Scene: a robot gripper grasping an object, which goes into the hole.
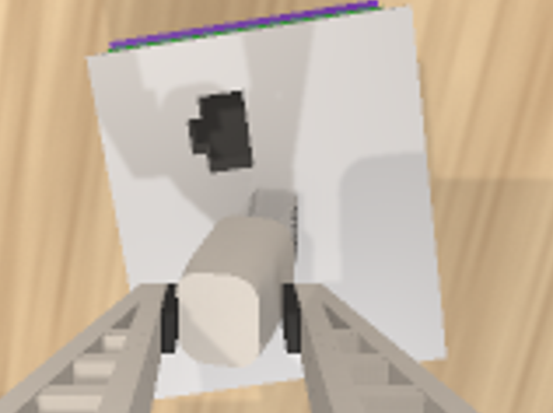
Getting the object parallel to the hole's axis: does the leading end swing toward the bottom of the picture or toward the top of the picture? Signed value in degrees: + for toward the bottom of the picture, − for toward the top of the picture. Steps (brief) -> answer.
Leading end at (278, 222)
30 mm back along its center line: (224, 310)
If it were straight, that would be at (289, 269)
The difference has a component of 44.1 px toward the bottom of the picture
At about 7.4 px/mm, that's 44.1 / 7.4 = 6.0 mm
Its back end leans asin(6.0 / 30) = 12° that way, so its leading end points toward the top of the picture
=> +12
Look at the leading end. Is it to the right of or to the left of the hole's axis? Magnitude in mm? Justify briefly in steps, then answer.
Leading end at (278, 222), hole at (226, 132)
Gap along the axis ≈ 3.0 mm
Pushed straight in, it lands at (277, 219)
Its miss has a component of 51.8 px right
Scale that way ≈ 6.23 px/mm
Offset = 51.8 / 6.23 = 8.3 mm
=> Right, 8.3 mm
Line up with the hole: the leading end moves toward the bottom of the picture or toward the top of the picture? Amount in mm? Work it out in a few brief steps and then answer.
Leading end at (278, 222), hole at (226, 132)
Gap along the axis ≈ 3.0 mm
Pushed straight in, it lands at (277, 219)
Its miss has a component of 86.8 px toward the bottom of the picture
Scale that way ≈ 6.2 px/mm
Offset = 86.8 / 6.2 = 14.0 mm
=> Up, 14.0 mm
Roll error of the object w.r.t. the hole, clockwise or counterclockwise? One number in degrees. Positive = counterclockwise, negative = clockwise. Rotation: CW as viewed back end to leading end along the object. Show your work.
Across its leading end, its midline runs from (251, 220) to (305, 225)
Matched to the hole, that would run from (251, 224) to (305, 221)
So it's rolled about 9° clockwise
=> -9
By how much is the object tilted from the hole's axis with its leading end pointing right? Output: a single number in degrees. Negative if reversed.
+16
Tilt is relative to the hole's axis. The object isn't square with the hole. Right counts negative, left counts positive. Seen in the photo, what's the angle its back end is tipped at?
16°
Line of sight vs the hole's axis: 6°
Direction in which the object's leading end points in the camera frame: [0.28, -0.43, 0.86]
